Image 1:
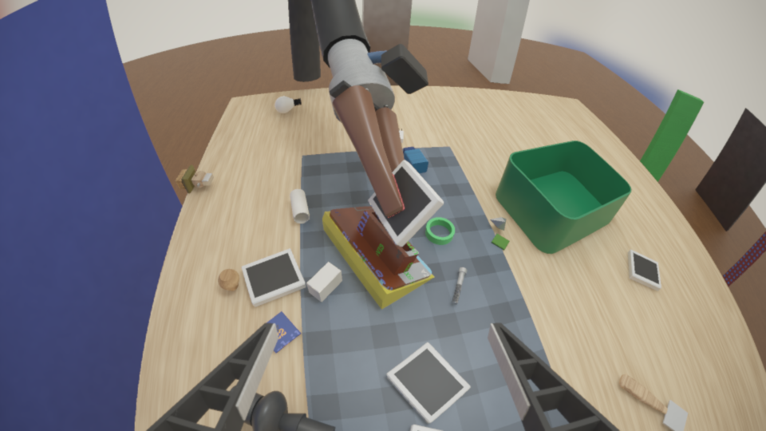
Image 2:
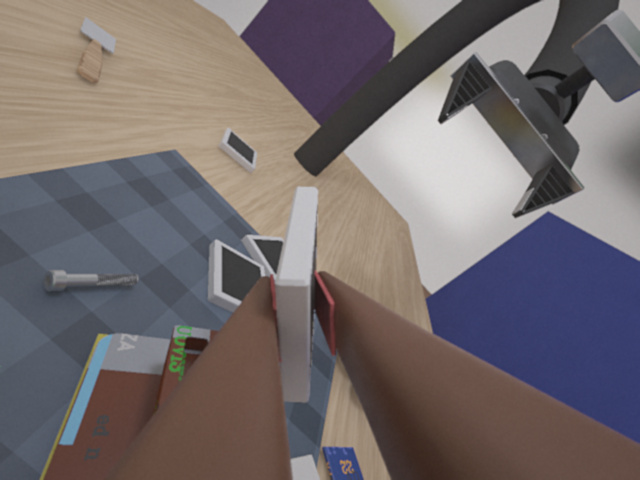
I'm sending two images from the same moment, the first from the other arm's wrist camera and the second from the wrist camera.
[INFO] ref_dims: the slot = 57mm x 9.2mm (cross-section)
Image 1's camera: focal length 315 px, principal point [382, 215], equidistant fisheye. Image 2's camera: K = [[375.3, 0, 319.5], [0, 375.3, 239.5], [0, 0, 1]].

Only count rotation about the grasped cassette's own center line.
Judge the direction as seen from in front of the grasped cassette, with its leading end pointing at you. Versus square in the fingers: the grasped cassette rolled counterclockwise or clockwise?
Counterclockwise

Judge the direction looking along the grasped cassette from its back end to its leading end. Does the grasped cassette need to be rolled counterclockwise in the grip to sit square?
Yes

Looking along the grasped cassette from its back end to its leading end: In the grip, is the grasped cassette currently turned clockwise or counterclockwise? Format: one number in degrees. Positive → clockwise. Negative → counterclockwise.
12

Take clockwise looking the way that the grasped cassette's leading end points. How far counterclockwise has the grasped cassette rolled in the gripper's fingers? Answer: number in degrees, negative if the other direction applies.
-12
